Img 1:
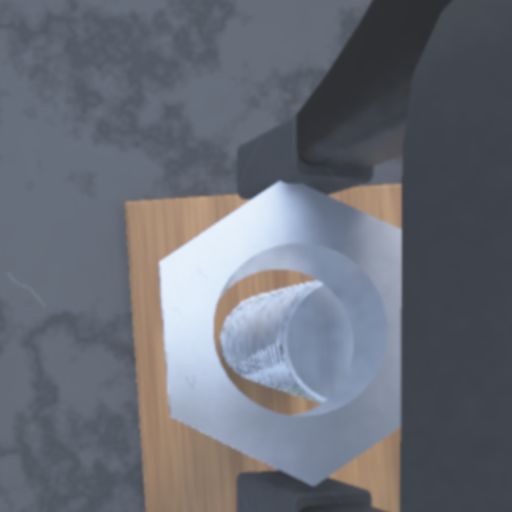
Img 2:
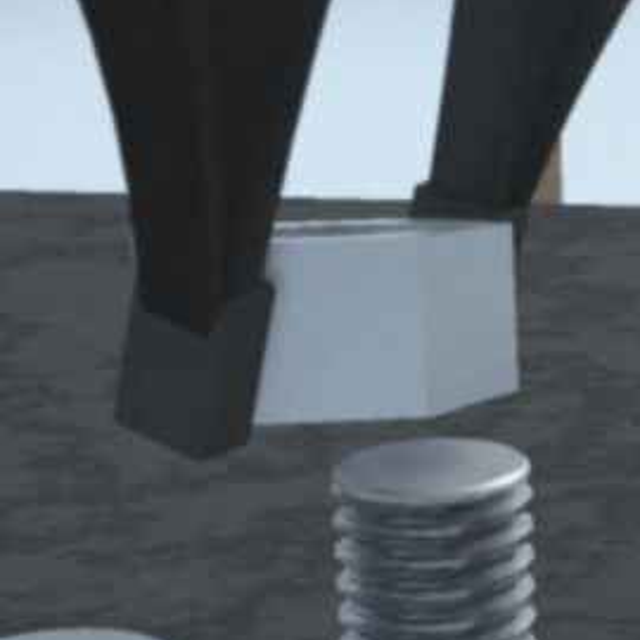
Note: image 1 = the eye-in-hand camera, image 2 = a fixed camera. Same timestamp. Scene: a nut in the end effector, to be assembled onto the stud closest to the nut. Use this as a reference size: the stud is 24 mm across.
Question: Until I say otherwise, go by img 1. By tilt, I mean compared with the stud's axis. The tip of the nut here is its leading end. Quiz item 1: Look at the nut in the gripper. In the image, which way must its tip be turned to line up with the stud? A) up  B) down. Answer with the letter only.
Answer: A
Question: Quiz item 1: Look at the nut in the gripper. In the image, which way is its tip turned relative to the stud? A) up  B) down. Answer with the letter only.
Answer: B
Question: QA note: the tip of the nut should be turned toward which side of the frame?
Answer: Left
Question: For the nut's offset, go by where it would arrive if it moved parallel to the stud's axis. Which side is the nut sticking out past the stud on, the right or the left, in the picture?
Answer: left
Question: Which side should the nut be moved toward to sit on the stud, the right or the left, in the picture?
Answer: right
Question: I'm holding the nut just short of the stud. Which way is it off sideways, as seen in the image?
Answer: Left.
